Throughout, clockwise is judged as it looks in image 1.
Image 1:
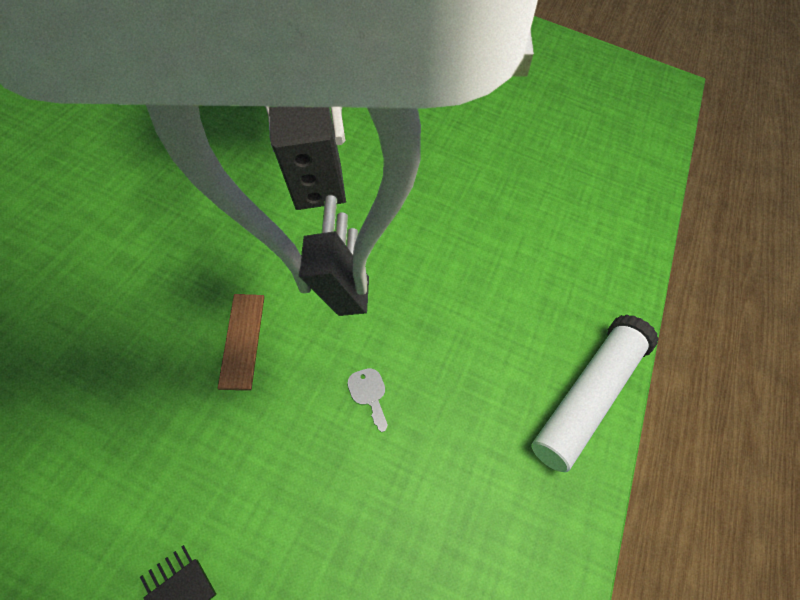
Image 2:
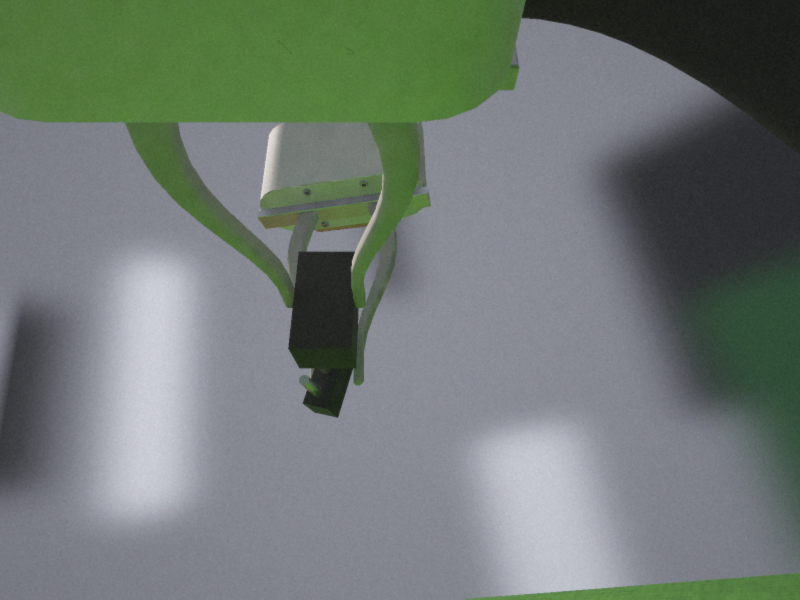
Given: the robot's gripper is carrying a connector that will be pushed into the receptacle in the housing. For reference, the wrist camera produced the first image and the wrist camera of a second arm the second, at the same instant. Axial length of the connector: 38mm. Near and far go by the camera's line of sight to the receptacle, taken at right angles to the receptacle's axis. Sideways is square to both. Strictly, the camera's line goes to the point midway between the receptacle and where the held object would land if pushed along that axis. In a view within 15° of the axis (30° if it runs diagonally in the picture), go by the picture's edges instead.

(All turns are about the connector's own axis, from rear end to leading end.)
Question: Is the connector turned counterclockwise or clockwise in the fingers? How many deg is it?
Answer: 16° counterclockwise
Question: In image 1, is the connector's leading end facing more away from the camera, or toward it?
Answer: away
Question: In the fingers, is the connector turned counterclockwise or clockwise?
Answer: counterclockwise
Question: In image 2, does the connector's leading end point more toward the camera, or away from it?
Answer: toward
